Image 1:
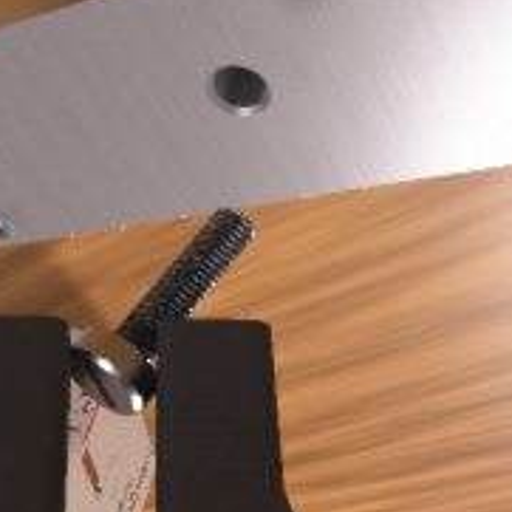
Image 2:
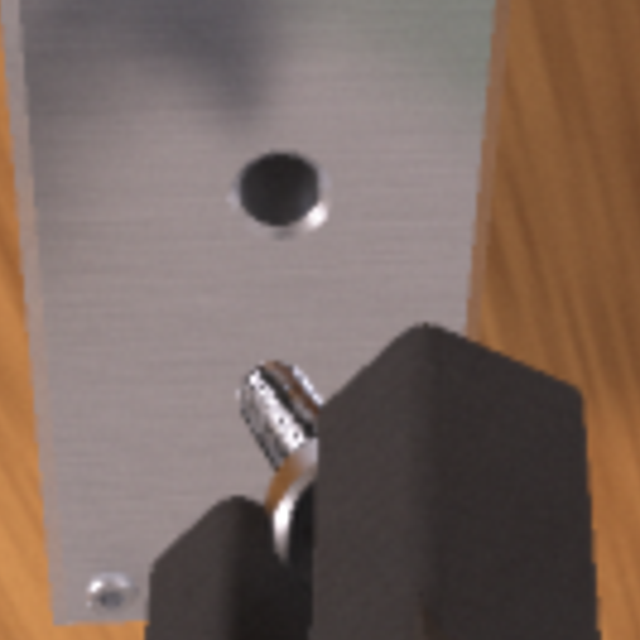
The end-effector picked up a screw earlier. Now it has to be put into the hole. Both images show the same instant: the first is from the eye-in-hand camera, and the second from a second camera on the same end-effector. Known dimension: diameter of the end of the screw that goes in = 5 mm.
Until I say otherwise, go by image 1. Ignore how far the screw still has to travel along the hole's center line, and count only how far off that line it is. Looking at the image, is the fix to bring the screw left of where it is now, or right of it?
The fix is to bring it left.
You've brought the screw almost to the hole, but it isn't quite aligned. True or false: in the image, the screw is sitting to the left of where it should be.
False
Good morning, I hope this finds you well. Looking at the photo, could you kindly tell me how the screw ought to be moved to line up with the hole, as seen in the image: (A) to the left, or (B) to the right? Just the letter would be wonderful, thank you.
A
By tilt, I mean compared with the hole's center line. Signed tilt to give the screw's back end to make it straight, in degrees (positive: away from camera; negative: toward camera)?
-5°
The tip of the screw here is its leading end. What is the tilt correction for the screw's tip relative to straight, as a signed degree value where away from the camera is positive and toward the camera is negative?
+5°
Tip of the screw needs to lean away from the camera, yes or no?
Yes
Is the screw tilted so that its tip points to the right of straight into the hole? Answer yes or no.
yes
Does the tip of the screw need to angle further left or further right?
Further left
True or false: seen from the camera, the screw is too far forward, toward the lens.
True
